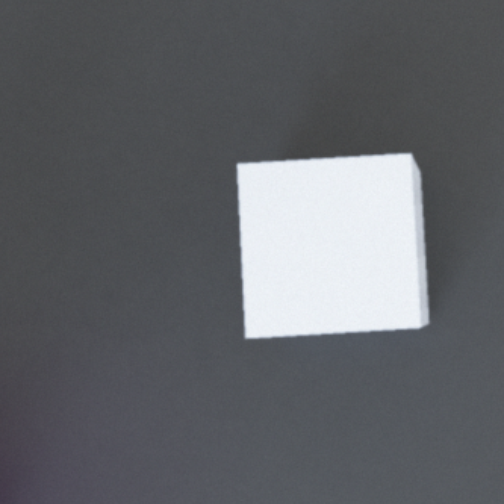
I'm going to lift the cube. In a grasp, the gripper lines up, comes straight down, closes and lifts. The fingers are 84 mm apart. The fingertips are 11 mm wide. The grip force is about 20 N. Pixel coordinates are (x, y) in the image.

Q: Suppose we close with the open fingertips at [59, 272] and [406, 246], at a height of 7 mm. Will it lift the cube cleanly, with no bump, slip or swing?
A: No
